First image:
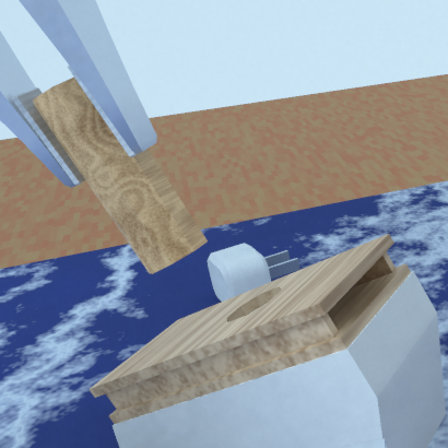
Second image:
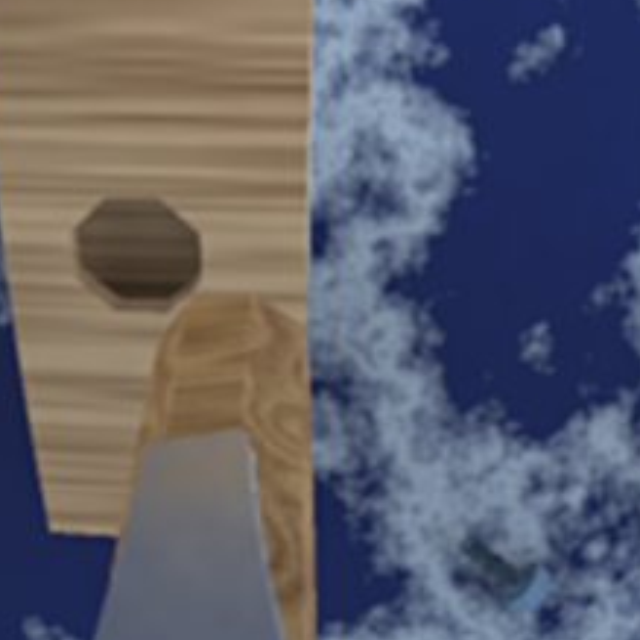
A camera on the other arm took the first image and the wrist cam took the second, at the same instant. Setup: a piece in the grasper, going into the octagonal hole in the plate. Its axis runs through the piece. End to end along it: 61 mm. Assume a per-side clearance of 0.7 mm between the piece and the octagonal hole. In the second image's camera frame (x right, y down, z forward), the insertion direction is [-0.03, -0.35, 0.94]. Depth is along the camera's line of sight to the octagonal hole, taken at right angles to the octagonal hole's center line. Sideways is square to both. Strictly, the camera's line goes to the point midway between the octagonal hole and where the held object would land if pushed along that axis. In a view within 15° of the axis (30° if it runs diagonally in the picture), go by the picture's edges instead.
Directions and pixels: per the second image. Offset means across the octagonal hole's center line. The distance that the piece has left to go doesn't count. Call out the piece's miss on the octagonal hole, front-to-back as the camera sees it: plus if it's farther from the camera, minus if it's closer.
-4.2 mm
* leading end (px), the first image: [178, 257]
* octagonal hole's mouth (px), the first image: [253, 304]
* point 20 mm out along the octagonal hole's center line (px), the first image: [223, 256]
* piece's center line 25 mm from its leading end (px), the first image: [134, 190]
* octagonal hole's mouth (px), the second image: [136, 256]
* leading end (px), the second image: [234, 356]
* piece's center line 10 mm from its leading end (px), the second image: [230, 400]
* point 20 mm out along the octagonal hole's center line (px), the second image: [118, 323]
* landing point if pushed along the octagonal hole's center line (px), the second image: [243, 255]
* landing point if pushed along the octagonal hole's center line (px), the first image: [226, 328]
